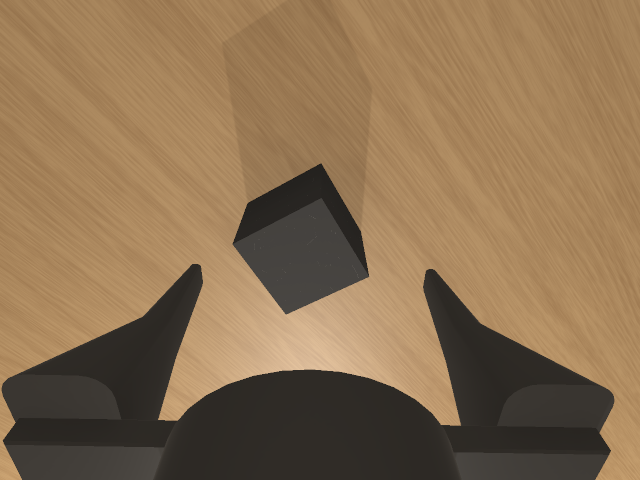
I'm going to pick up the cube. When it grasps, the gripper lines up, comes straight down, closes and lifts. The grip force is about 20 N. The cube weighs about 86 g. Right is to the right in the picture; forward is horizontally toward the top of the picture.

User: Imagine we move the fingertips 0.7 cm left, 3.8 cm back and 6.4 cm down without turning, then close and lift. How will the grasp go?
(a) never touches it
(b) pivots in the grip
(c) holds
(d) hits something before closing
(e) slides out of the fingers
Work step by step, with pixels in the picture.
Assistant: Open fingertips: (228, 268) and (375, 271)
Their height above the table: 2.7 cm
Way in: clear.
The fingers overlap it by 1.9 cm from their tips.
They meet a corner or a slope.
That's too steep for friction to hold.
Answer: e
